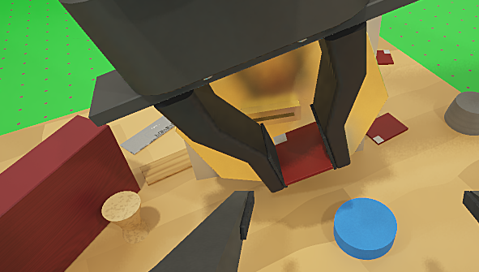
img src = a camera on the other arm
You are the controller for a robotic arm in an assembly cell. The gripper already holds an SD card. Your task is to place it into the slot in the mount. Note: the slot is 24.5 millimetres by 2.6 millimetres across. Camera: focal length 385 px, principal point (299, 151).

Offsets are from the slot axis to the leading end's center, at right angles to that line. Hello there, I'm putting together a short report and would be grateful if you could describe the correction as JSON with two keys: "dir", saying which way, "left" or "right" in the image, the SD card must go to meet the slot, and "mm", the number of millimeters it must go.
{"dir": "left", "mm": 9.5}

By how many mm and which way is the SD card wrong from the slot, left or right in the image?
9.5 mm right

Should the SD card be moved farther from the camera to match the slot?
No

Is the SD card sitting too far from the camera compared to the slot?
Yes

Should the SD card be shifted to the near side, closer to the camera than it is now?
Yes

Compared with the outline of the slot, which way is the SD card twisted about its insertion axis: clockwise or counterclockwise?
It's twisted counterclockwise.

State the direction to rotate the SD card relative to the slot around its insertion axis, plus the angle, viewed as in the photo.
clockwise, 16°

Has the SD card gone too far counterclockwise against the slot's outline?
Yes
